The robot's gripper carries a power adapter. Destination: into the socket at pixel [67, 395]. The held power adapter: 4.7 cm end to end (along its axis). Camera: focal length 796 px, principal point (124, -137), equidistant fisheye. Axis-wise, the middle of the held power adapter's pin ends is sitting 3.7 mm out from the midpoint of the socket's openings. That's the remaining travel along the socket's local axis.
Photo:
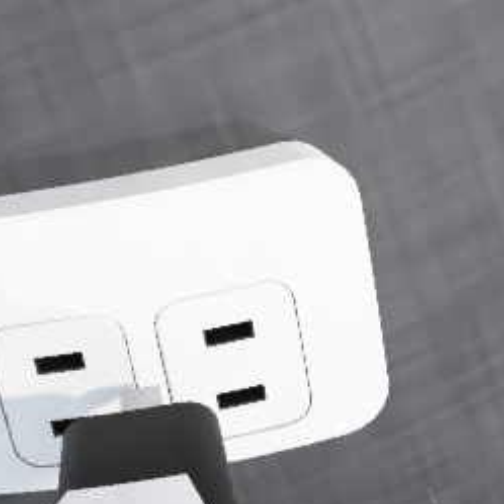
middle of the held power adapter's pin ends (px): (147, 419)
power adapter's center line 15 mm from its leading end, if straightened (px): (150, 466)
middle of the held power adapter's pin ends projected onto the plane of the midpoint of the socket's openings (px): (147, 409)

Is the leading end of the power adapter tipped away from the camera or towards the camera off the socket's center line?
towards

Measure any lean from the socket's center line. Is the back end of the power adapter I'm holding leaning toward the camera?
No.
